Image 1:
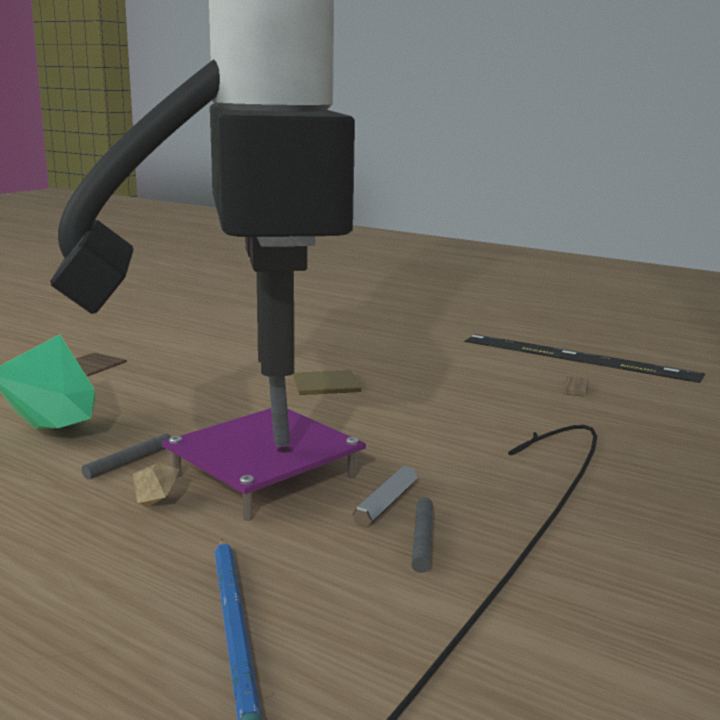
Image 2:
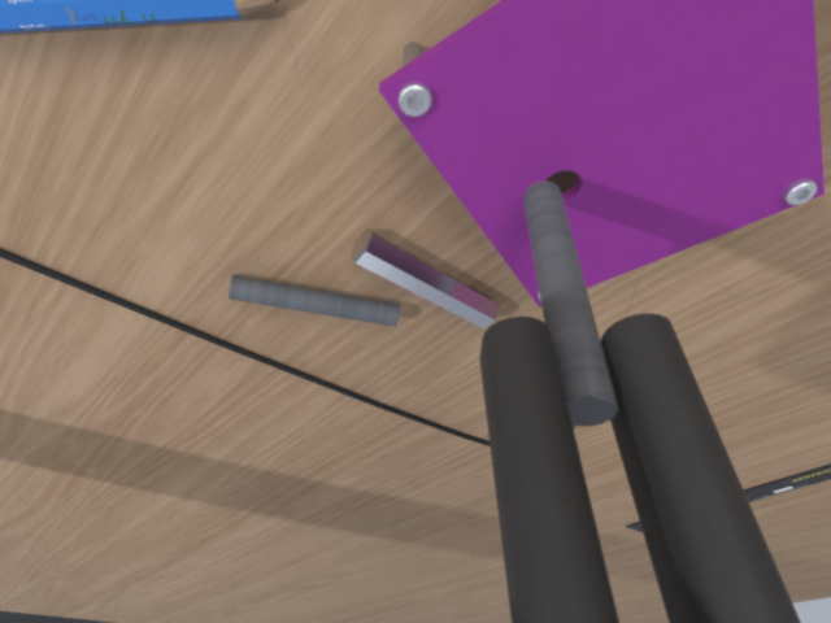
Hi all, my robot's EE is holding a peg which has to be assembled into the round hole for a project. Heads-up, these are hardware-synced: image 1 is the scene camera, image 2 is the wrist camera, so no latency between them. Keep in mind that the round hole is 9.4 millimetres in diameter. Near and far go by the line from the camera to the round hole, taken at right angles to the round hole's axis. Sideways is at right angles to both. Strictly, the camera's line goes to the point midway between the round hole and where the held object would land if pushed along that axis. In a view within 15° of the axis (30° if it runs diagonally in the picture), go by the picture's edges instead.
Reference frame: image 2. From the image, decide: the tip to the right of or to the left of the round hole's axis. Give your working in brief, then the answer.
Tip at (542, 197), round hole at (562, 187)
Gap along the axis ≈ 7.2 mm
Pushed straight in, it lands at (536, 179)
Its miss has a component of 21.8 px to the left
Scale that way ≈ 4.27 px/mm
Offset = 21.8 / 4.27 = 5.1 mm
Answer: left
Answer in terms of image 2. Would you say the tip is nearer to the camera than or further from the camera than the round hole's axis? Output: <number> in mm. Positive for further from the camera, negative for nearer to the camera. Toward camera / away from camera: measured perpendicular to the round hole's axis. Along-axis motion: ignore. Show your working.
Image 2: tip at (542, 197), round hole at (562, 187)
Image 1: tip at (282, 442), round hole at (285, 449)
Let g be the gap along the axis, d the offset away from image 2's camera, and s the offset to the right in image 2
s ≈ -5.1 mm
In image 2 it looks 0.5 mm out along the axis: 0.64 g + 0.77 d + 0.02 s = 0.5
In image 1 it looks 3.7 mm out along the axis: 0.91 g + 0.21 d + 0.36 s = 3.7
Solving: g = 7.3 mm, d = -5.3 mm
Answer: -5.3
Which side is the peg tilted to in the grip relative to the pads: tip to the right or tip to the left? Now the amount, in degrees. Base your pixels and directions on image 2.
4° right
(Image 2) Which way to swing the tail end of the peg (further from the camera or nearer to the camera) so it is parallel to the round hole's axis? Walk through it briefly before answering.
If it were straight, the peg would be seen about 40° from end-on
It's seen about 35° from end-on
Its tail end leans 40 - 35 = 5° nearer to the camera, so its tip points further from the camera
Answer: further
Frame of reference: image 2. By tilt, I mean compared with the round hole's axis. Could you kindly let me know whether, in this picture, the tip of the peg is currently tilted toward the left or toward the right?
The tip is tilted toward the right.
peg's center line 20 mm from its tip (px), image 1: (279, 410)
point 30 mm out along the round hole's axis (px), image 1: (285, 399)
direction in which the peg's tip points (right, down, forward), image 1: [0.04, 0.92, 0.39]
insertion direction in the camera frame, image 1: [-0.02, 0.95, 0.32]
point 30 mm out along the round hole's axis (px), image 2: (591, 274)
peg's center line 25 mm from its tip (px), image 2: (557, 267)
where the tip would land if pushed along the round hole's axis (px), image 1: (282, 454)
